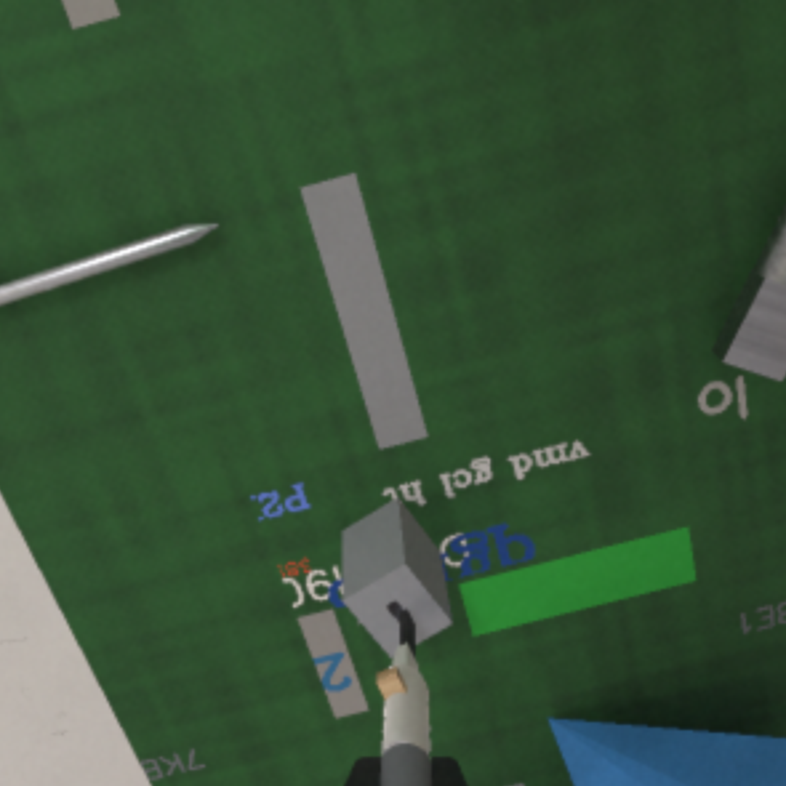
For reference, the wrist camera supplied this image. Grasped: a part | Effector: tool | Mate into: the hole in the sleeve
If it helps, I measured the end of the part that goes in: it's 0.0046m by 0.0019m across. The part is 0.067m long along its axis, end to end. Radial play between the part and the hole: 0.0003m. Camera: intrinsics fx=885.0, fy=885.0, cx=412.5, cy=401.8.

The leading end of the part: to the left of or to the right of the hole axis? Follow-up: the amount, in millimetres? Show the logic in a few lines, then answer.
Leading end at (407, 618), hole at (398, 612)
Gap along the axis ≈ 2.4 mm
Pushed straight in, it lands at (407, 611)
Its miss has a component of 8.9 px to the right
Scale that way ≈ 5.01 px/mm
Offset = 8.9 / 5.01 = 1.8 mm
Answer: Right, 1.8 mm
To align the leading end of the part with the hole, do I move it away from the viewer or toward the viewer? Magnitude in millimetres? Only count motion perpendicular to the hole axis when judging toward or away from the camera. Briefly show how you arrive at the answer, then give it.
Leading end at (407, 618), hole at (398, 612)
Gap along the axis ≈ 2.4 mm
Pushed straight in, it lands at (407, 611)
Its miss has a component of 0.2 px toward the viewer
Scale that way ≈ 4.11 px/mm
Offset = 0.2 / 4.11 = 0.0 mm
Answer: 0.0 mm
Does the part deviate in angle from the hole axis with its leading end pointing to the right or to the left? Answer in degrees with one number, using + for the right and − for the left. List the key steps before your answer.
Leading end at (407, 618)
30 mm back along its center line: (406, 717)
If it were straight, that would be at (419, 731)
The difference has a component of 11.1 px to the left
At about 6.04 px/mm, that's 11.1 / 6.04 = 1.8 mm
Its tail end leans asin(1.8 / 30) = 3° that way, so its leading end points to the right
Answer: 3
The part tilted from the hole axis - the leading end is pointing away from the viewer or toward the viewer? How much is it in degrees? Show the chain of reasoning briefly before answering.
Leading end at (407, 618)
30 mm back along its center line: (406, 717)
If it were straight, that would be at (419, 731)
The difference has a component of 14.2 px toward the viewer
At about 4.64 px/mm, that's 14.2 / 4.64 = 3.1 mm
Its tail end leans asin(3.1 / 30) = 6° that way, so its leading end points away from the viewer
Answer: Away, 6 degrees
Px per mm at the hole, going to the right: 5.0
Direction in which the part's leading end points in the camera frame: [0.00, -0.31, 0.95]
